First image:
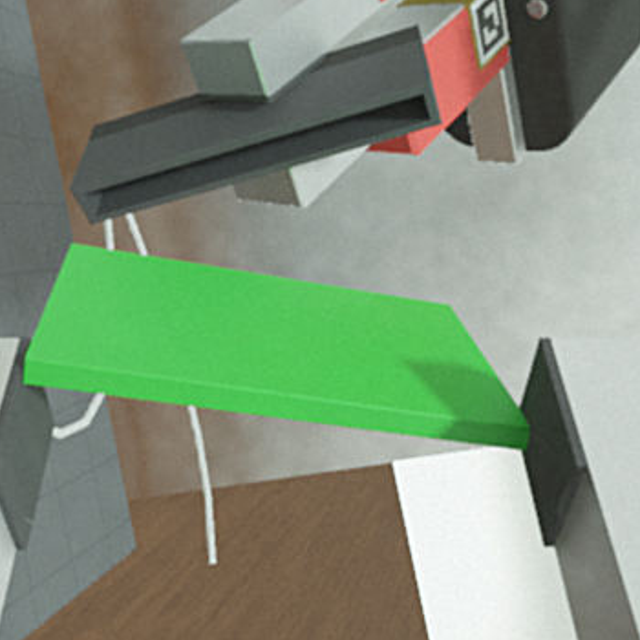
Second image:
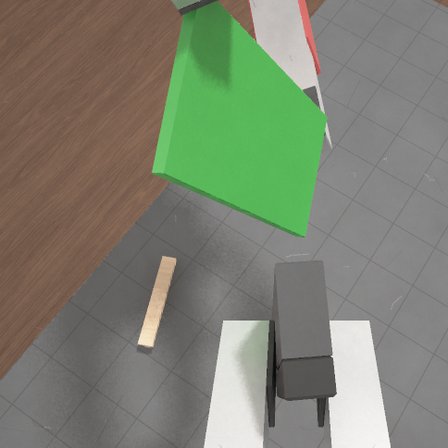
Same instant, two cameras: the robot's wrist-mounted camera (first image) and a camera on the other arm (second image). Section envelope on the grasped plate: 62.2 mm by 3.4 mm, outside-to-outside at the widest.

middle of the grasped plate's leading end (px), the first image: [265, 284]
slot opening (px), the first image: [250, 158]
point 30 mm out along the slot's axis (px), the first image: [239, 263]
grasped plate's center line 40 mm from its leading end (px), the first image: [288, 406]
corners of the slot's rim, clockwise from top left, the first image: [81, 194], [423, 93], [431, 119], [94, 216]
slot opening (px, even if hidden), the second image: [289, 298]
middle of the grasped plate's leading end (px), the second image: [245, 212]
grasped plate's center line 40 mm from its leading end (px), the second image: [273, 66]
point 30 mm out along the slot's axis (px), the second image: [280, 189]
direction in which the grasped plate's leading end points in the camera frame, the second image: [-0.18, 0.98, -0.05]
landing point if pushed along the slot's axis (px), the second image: [250, 301]
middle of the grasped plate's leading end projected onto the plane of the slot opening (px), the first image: [270, 201]
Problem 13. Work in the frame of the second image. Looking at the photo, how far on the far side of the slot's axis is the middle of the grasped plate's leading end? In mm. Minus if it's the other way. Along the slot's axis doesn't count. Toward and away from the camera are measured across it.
0
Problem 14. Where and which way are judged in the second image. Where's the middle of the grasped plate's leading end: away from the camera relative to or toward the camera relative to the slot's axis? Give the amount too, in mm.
0 mm
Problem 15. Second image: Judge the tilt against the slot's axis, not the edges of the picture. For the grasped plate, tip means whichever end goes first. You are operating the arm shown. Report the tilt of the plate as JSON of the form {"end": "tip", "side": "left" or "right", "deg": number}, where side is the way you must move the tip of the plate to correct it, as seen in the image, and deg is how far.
{"end": "tip", "side": "right", "deg": 15}
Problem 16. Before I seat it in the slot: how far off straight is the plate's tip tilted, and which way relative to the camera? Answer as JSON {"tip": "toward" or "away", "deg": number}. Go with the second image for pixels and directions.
{"tip": "away", "deg": 12}
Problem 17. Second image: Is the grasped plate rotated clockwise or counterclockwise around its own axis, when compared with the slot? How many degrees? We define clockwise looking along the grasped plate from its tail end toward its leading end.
clockwise, 32 degrees
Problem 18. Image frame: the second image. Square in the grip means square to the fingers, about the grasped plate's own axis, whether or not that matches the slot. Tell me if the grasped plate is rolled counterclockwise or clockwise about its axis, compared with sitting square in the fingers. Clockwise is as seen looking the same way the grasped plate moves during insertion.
clockwise
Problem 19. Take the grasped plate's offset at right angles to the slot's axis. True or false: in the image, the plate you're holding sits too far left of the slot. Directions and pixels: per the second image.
True
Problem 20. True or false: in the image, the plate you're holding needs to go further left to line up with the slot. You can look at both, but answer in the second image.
False
